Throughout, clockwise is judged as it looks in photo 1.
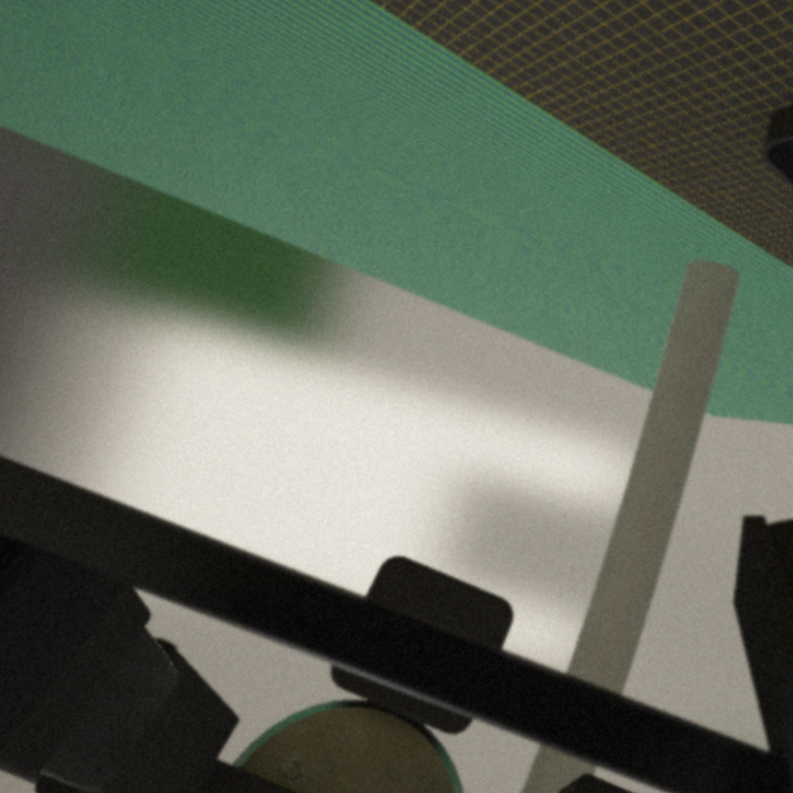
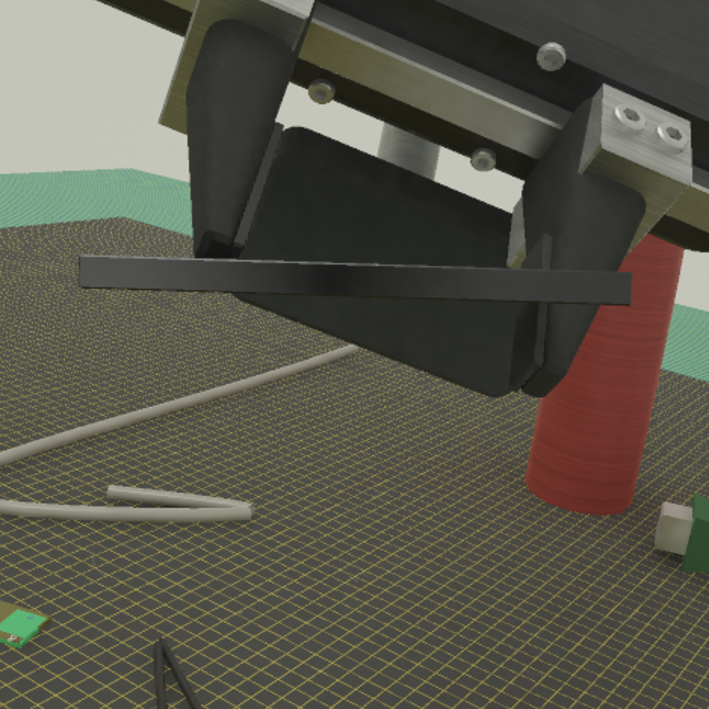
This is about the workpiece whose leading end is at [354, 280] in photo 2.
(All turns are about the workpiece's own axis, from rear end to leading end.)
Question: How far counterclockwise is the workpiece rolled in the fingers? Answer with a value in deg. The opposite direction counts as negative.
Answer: -20
